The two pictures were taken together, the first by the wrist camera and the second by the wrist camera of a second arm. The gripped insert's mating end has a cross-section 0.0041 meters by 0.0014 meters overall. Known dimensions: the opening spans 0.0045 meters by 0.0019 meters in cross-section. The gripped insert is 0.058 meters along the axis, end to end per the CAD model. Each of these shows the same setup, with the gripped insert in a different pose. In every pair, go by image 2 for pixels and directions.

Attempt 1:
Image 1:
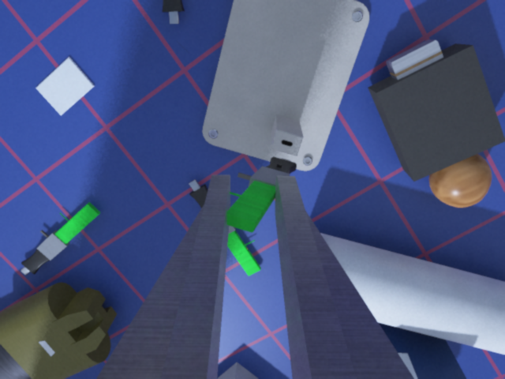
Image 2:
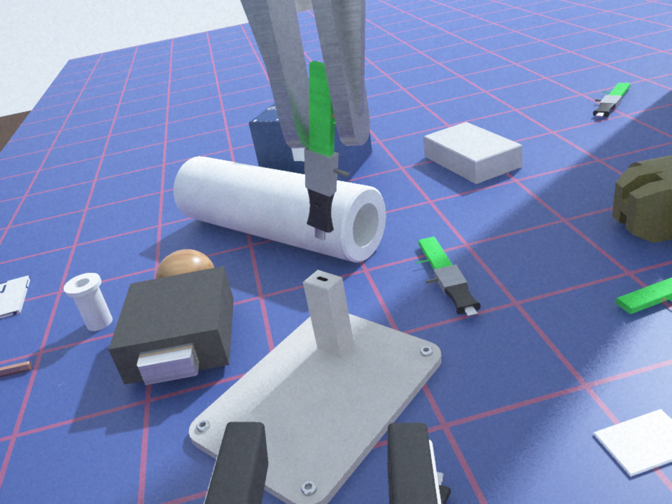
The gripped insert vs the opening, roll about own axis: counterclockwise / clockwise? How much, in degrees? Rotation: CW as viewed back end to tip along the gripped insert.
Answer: counterclockwise, 4°
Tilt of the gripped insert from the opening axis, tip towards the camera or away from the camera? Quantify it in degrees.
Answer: away, 8°
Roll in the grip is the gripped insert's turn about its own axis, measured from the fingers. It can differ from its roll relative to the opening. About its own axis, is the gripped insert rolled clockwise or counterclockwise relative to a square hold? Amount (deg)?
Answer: clockwise, 11°
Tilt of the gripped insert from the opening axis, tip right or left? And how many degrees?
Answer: left, 9°
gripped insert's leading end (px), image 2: (319, 237)
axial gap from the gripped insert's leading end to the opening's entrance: 14.7 mm

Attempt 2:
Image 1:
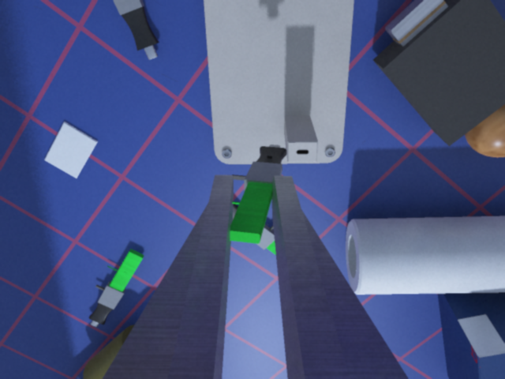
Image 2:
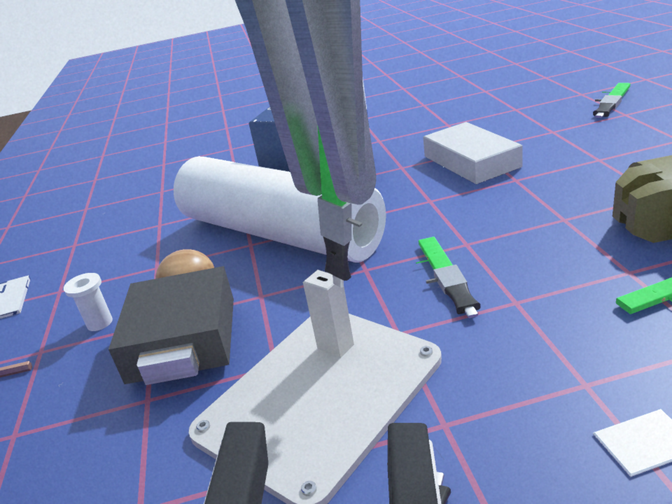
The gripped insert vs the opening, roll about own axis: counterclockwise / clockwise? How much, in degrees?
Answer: clockwise, 3°
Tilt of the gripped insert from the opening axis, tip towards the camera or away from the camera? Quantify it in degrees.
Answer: away, 6°
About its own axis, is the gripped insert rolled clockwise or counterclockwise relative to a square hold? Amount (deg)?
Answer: 0°
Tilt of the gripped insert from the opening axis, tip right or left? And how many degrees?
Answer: left, 6°
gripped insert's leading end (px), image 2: (338, 284)
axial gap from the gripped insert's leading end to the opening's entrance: 3.0 mm

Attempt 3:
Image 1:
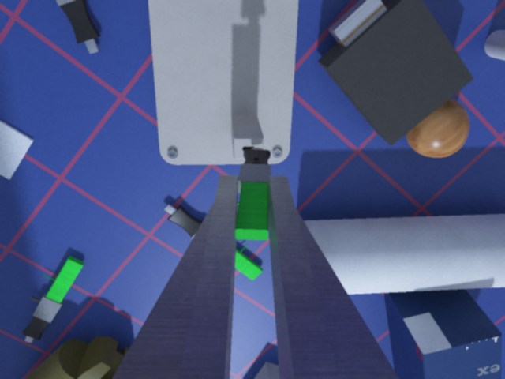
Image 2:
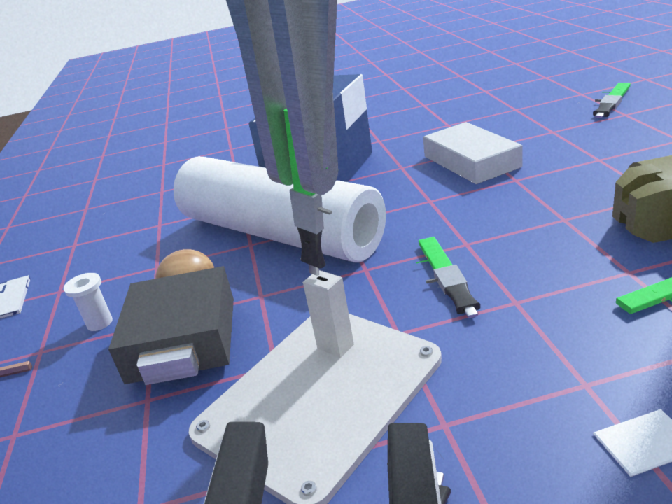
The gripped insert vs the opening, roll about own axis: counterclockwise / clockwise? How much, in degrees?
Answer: 0°
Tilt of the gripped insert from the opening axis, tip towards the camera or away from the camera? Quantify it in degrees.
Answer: away, 4°
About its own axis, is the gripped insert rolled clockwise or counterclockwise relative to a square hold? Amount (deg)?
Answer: 0°
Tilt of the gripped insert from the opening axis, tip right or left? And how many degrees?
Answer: left, 4°
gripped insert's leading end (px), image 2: (314, 273)
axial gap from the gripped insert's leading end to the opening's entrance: 1.6 mm

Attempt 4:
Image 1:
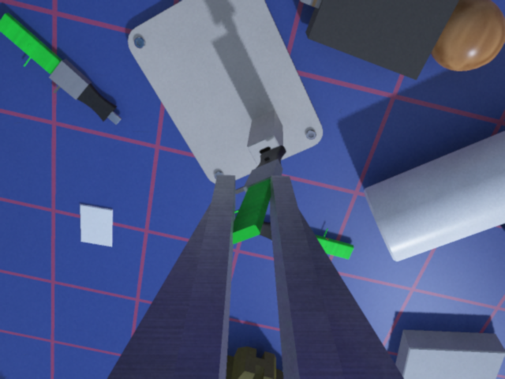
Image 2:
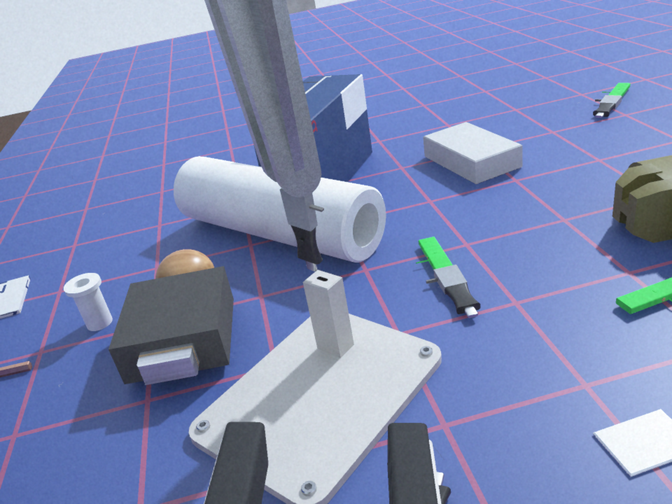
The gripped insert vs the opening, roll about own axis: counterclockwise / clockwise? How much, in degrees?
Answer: counterclockwise, 1°
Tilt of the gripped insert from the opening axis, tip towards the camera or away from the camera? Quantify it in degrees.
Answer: away, 7°
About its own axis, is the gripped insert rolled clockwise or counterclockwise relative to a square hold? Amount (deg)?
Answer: counterclockwise, 29°
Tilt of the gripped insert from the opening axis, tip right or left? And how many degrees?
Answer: 0°
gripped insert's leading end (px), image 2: (312, 268)
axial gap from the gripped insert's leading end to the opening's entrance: 2.9 mm
